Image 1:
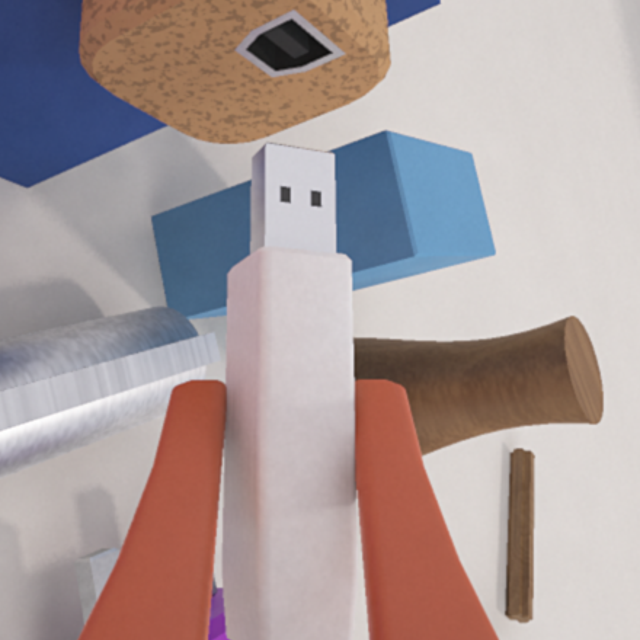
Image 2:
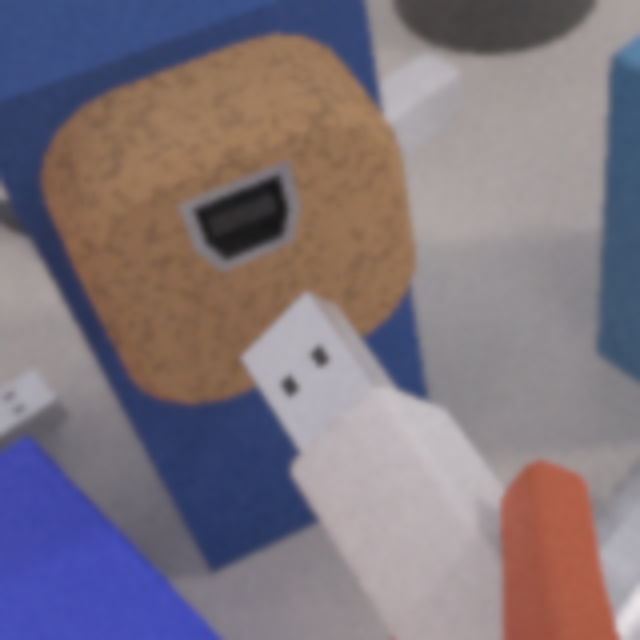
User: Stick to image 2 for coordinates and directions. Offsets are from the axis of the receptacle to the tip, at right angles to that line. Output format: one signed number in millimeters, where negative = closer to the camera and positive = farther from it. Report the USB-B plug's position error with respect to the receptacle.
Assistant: -0.7
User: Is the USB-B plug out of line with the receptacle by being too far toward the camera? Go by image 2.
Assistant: Yes
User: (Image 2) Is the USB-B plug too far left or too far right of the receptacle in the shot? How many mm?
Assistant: Left, 1.2 mm
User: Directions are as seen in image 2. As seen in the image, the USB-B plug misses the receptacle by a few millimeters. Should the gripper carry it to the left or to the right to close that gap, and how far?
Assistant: To the right, 1.2 mm
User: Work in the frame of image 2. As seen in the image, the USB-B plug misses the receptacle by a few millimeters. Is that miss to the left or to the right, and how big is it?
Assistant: To the left, 1.2 mm
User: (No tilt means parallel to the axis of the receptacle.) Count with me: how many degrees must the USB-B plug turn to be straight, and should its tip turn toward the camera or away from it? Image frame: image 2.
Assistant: 6 degrees, away from the camera.
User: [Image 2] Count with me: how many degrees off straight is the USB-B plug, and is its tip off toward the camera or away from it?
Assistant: 6 degrees, toward the camera.
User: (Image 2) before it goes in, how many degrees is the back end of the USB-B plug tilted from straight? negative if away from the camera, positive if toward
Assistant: -6°
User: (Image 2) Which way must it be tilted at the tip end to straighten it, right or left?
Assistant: right
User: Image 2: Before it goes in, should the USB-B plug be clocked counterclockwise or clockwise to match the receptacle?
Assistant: clockwise
